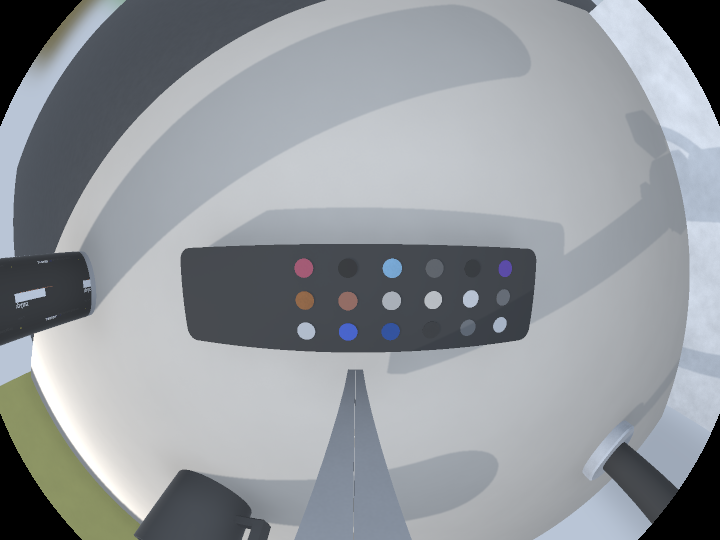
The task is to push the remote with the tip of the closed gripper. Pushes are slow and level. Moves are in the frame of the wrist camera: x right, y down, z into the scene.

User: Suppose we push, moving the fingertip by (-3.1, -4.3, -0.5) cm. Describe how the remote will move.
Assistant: It slides, and turns clockwise by about 20° (seen from above).
